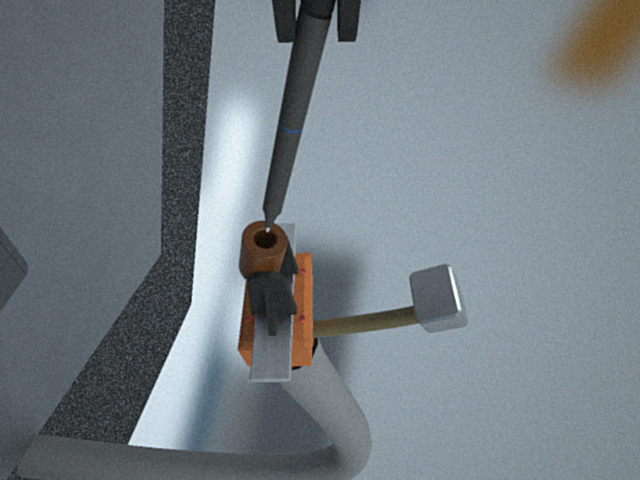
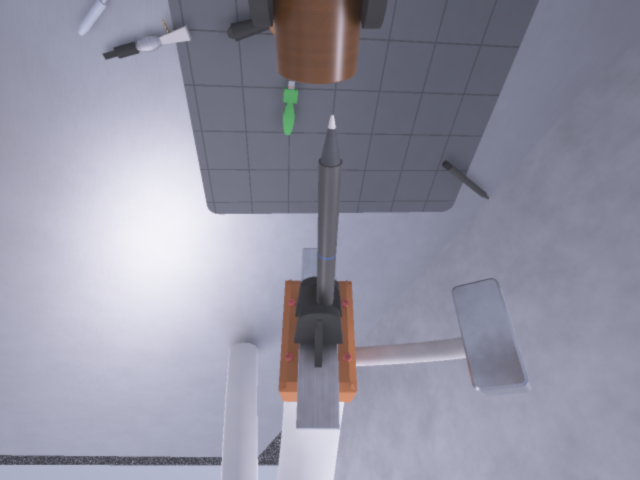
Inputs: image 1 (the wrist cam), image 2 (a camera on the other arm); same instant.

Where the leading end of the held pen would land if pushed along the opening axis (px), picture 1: [263, 246]
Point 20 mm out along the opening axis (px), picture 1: [270, 213]
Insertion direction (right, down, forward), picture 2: [0.02, -0.72, -0.70]
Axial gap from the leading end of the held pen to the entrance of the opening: 13.0 mm
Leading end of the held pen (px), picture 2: [332, 115]
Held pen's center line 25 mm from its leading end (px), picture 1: [275, 195]
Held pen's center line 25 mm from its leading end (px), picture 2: [329, 182]
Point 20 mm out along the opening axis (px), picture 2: [315, 135]
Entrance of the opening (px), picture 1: [265, 238]
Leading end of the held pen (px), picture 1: [267, 231]
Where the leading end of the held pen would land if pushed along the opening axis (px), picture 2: [334, 71]
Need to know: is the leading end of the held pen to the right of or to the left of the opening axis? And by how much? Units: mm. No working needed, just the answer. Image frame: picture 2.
5.2 mm right
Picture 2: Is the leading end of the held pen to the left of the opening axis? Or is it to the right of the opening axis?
Right
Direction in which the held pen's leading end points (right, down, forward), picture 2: [0.01, -0.72, -0.69]
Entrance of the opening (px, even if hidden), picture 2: [316, 70]
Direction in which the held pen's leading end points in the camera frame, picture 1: [-0.25, 0.53, 0.81]
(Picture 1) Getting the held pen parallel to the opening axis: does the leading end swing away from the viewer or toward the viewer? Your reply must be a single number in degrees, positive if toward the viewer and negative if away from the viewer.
0
